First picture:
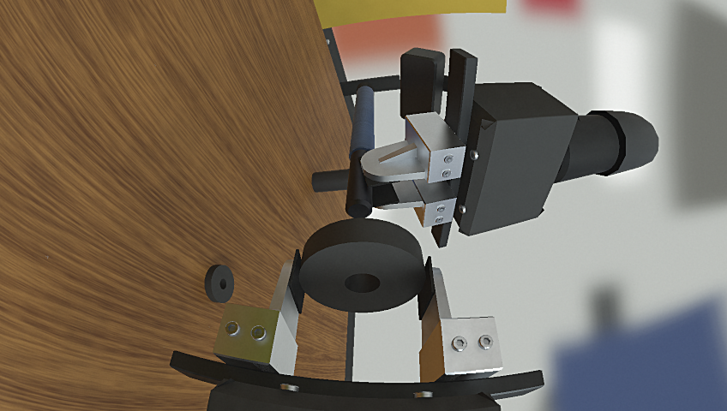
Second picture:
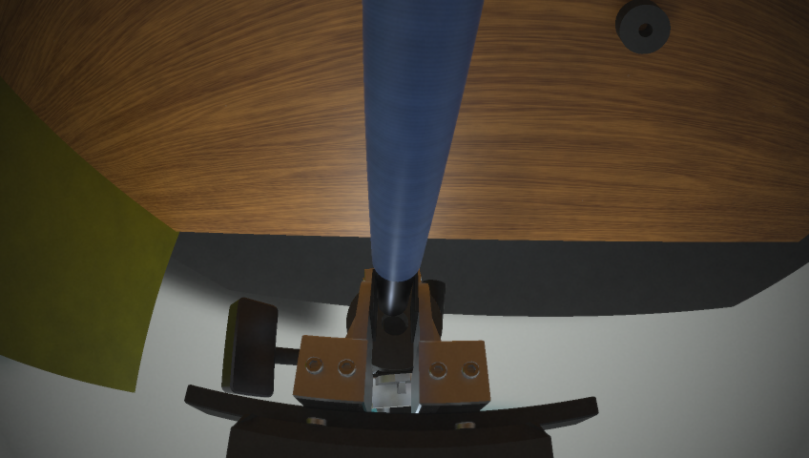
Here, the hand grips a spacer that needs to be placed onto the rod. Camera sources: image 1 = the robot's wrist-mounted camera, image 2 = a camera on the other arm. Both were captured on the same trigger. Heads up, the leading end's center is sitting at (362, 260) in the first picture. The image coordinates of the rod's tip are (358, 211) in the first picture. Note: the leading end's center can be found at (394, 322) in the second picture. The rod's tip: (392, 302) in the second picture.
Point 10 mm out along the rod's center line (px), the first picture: (357, 229)
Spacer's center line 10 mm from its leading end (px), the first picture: (362, 282)
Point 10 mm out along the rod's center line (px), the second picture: (391, 309)
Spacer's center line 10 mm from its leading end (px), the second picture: (393, 327)
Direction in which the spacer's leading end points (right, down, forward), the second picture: [0.10, -0.52, -0.85]
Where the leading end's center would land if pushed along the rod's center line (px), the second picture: (397, 307)
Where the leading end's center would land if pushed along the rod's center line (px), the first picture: (364, 214)
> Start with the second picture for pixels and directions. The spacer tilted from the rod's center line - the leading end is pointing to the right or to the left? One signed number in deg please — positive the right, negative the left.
1.8
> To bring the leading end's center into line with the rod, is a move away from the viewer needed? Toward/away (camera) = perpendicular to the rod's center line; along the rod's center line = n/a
Yes
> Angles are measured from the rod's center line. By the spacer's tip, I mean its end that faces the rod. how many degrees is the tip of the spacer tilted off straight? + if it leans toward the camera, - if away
-2.0°
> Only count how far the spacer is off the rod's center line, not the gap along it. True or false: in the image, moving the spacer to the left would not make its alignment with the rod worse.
True
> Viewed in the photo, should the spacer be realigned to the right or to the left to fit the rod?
Left
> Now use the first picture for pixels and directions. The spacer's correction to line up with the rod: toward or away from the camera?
Toward
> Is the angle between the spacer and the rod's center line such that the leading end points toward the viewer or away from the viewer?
Away
